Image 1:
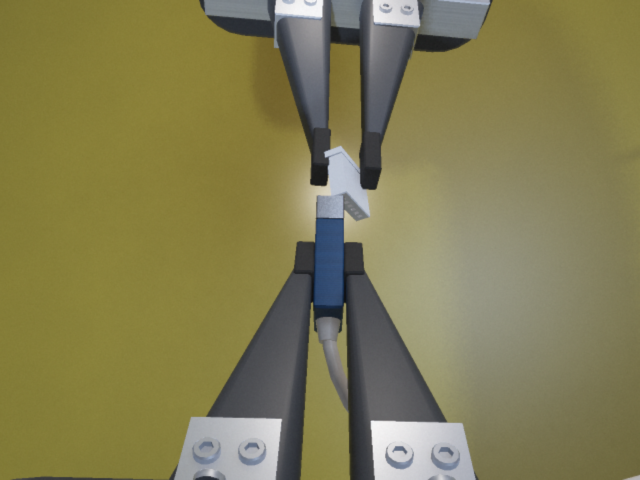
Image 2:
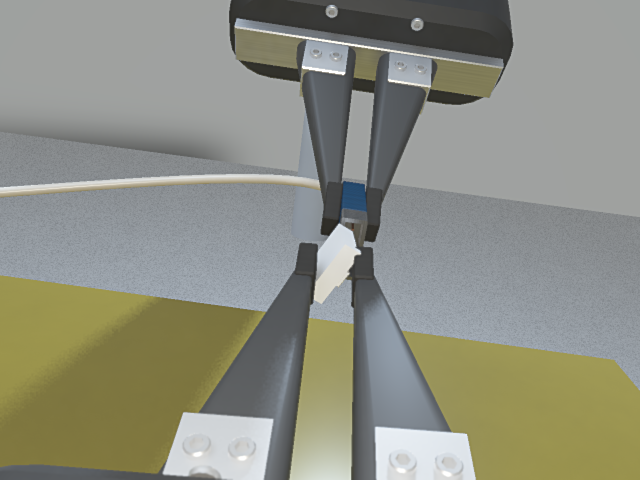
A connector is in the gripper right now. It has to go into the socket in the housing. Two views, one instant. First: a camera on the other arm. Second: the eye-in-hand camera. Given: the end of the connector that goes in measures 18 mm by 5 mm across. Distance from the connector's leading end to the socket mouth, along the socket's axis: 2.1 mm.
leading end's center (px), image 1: [351, 207]
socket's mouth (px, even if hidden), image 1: [330, 213]
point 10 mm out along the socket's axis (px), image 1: [330, 186]
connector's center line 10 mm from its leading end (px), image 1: [348, 180]
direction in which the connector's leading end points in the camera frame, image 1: [0.08, 0.88, -0.46]
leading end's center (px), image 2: [328, 249]
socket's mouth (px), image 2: [349, 250]
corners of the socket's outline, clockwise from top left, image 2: [345, 221], [363, 224], [353, 277], [336, 274]
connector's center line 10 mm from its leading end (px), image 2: [331, 264]
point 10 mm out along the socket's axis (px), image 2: [349, 264]
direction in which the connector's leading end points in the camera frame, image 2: [-0.06, -0.44, 0.90]
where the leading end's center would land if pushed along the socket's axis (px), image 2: [328, 246]
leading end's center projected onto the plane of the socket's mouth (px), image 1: [351, 213]
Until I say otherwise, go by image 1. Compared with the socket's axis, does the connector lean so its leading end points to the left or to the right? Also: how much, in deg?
6° right
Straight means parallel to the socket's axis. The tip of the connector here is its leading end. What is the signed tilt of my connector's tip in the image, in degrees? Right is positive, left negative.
6°
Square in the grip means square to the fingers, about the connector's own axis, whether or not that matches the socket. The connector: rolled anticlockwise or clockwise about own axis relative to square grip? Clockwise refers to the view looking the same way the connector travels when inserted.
clockwise
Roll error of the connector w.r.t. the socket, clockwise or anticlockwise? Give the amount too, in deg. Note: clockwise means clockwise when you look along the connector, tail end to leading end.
27° clockwise
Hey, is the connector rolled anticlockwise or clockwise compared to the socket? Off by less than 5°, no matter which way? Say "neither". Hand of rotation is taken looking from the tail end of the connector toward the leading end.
clockwise
